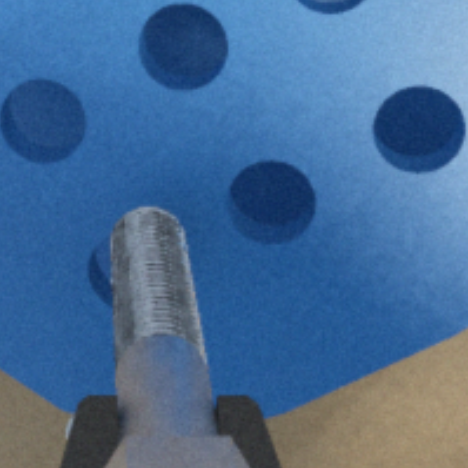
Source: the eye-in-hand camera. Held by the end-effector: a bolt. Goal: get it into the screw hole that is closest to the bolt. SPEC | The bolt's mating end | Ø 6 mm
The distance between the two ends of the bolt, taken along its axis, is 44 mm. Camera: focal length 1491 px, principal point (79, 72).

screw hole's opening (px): (130, 272)
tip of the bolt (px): (147, 240)
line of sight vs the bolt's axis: 21°
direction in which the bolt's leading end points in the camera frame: [0.01, -0.25, 0.97]
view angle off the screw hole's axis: 22°
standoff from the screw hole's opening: 1.8 mm
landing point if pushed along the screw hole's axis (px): (150, 232)
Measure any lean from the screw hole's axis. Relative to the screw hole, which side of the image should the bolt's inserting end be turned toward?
Right
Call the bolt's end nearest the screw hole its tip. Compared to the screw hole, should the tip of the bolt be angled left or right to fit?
Right.
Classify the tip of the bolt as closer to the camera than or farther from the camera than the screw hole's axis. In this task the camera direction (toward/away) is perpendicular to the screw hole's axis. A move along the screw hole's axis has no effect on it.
closer
